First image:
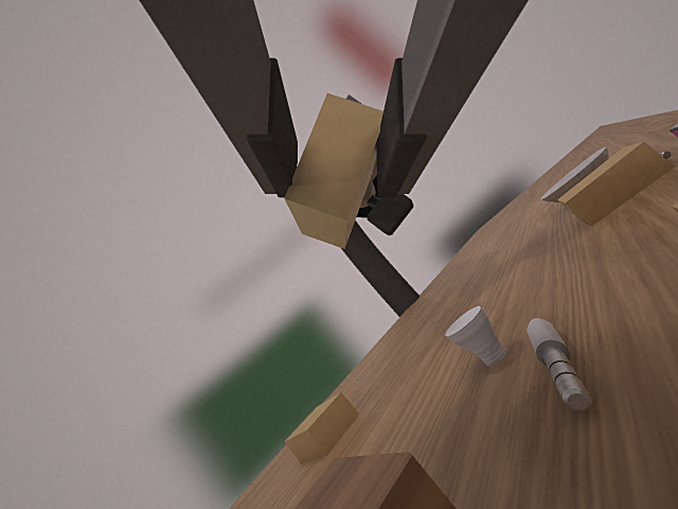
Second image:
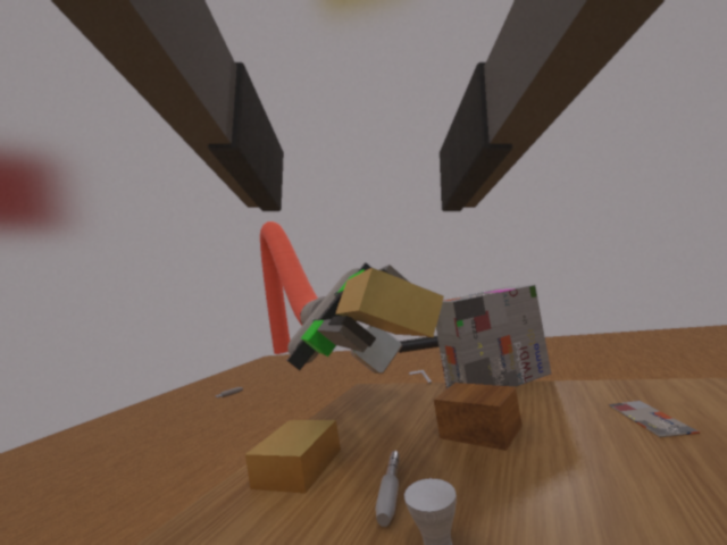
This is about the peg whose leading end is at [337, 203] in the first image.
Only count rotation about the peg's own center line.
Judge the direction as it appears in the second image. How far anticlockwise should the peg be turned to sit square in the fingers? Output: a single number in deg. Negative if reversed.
-19.8
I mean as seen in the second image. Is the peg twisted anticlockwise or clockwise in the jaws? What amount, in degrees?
Anticlockwise, 19.8°
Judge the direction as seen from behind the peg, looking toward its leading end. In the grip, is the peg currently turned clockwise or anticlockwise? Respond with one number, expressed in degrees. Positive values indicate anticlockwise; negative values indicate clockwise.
-19.8
